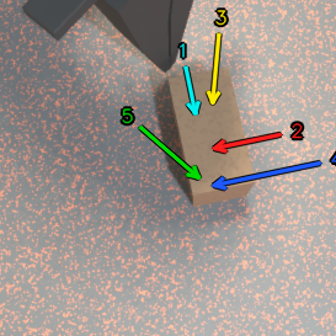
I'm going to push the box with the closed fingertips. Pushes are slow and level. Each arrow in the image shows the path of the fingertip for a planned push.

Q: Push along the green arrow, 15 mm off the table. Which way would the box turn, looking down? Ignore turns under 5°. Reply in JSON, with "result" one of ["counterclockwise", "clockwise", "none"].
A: {"result": "counterclockwise"}
